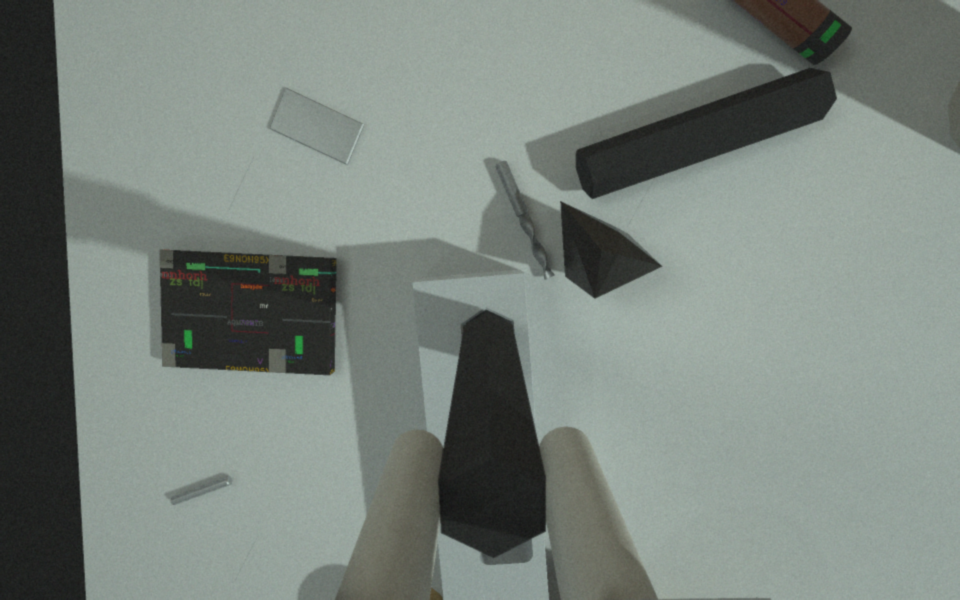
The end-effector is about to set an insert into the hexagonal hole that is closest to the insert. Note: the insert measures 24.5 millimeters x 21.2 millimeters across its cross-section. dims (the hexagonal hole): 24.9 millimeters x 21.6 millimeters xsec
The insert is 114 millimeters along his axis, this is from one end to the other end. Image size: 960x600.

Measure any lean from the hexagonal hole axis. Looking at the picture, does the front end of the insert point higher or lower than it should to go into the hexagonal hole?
higher
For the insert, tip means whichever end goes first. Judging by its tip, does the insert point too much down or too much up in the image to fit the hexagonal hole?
up
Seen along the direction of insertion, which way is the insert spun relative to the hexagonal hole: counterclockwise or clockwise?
It's spun clockwise.
